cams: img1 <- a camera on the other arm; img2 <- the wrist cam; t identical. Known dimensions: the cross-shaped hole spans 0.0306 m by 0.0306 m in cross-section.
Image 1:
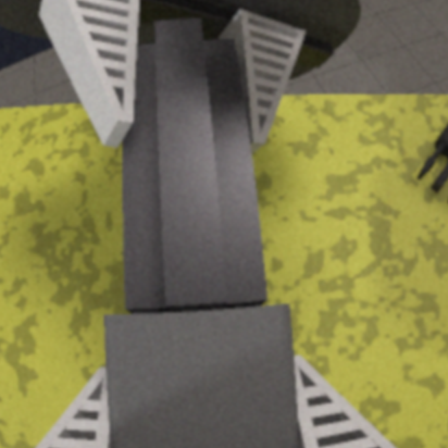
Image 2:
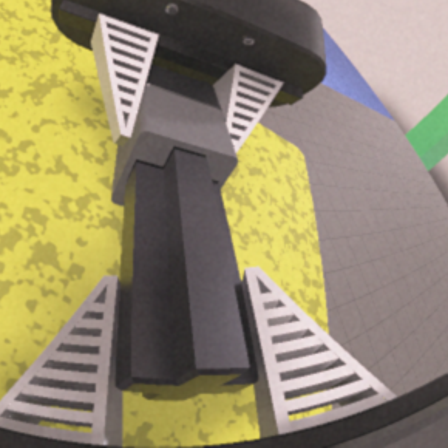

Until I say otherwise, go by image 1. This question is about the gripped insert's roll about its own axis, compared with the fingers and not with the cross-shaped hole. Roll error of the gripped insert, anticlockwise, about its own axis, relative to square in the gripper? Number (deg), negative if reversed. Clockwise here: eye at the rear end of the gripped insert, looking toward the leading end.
-25
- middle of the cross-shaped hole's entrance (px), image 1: x=197, y=312
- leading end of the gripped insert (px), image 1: x=196, y=311
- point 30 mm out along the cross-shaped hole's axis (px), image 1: x=189, y=186
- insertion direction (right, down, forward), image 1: [0.06, 0.91, -0.40]
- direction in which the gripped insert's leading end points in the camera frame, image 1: [0.06, 0.91, -0.41]
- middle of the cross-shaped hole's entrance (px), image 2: x=172, y=182
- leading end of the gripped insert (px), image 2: x=172, y=183
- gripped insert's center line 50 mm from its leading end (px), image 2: x=183, y=316
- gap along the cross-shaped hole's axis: 0 mm
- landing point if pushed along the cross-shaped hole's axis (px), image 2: x=172, y=182
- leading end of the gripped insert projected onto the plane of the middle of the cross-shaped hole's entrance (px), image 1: x=197, y=312
